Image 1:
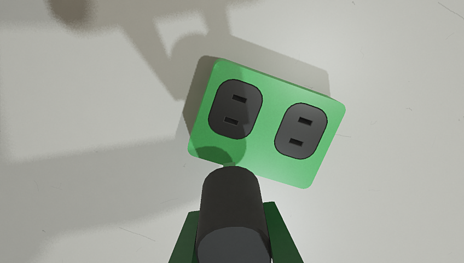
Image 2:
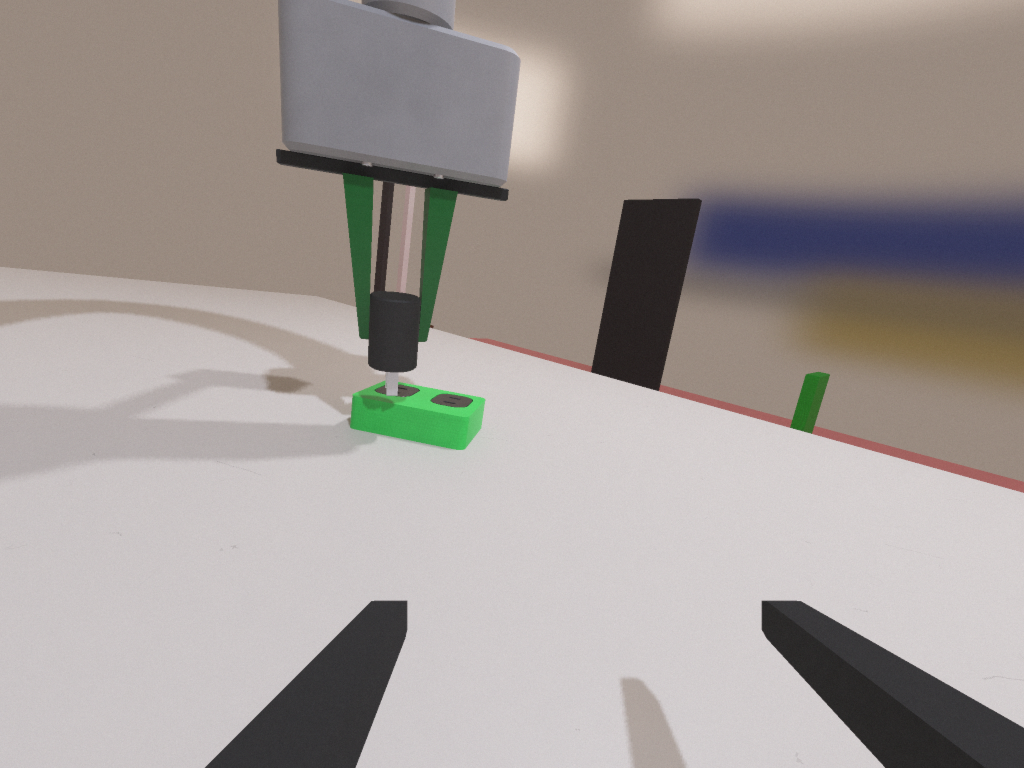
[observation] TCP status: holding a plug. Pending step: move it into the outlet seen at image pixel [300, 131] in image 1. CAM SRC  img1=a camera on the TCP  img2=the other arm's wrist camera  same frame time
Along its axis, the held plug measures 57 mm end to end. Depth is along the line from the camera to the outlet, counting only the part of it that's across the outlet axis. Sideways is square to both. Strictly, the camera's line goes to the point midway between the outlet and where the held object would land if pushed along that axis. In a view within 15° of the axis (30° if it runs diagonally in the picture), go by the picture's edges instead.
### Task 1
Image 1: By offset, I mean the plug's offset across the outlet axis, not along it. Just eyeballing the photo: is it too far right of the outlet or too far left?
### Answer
It's too far left.

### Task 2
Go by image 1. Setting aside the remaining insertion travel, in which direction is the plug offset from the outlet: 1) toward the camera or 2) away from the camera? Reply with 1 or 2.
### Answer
2

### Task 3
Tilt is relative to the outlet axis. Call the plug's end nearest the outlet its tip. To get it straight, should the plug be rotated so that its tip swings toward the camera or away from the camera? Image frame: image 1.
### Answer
Away from the camera

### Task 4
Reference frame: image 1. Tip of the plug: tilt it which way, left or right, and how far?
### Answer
5° to the left

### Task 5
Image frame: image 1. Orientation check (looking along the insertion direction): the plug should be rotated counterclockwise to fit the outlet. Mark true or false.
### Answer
False
